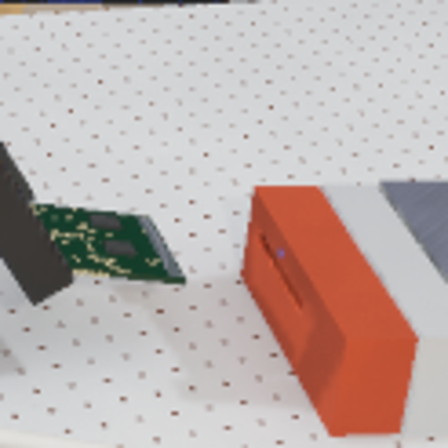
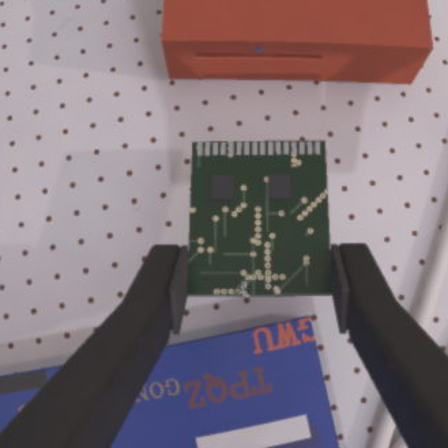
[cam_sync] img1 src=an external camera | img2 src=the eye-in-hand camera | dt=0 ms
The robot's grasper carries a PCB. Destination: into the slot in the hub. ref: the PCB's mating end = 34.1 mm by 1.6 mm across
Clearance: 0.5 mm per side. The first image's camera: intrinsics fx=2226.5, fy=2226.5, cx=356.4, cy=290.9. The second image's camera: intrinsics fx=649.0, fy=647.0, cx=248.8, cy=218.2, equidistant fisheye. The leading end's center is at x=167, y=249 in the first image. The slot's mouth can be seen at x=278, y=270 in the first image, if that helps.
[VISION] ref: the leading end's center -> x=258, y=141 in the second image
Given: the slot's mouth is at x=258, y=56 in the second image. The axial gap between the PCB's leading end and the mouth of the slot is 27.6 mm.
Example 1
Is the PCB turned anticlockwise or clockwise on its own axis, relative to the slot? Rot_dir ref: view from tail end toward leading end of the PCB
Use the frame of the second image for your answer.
anticlockwise
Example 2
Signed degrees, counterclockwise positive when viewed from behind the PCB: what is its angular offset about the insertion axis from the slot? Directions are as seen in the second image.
+3
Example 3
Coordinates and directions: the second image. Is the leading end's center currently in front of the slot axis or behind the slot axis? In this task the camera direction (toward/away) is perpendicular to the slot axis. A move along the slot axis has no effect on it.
in front
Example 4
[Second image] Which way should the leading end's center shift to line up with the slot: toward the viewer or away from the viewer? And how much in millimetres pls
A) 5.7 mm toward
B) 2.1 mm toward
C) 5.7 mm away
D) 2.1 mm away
C
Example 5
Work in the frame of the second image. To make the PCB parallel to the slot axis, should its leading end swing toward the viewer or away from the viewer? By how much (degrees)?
toward, 7°
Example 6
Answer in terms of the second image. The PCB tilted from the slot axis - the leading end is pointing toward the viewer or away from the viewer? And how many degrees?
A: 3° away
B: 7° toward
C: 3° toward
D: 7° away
D
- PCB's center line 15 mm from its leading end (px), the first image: x=105, y=243
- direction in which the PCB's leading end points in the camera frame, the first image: [0.91, 0.10, 0.40]
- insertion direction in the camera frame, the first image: [0.94, -0.02, 0.34]
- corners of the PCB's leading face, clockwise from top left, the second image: x=192, y=141, x=325, y=140, x=324, y=142, x=192, y=144
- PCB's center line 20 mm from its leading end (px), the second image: x=259, y=214
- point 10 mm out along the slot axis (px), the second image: x=258, y=88
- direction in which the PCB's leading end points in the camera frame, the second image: [0.00, -0.94, 0.34]
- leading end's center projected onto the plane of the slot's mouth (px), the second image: x=258, y=46
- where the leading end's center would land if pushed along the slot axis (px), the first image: x=282, y=248
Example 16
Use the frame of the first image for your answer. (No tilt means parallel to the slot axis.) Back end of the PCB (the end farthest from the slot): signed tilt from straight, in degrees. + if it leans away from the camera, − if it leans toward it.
-3°
